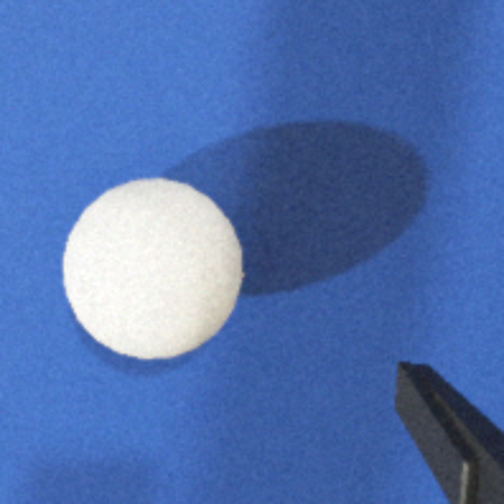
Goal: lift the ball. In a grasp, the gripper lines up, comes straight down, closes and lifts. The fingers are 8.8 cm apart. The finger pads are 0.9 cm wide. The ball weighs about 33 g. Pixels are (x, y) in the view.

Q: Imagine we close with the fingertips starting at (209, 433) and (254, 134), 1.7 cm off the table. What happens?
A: A finger catches its edge, and pushes it aside.
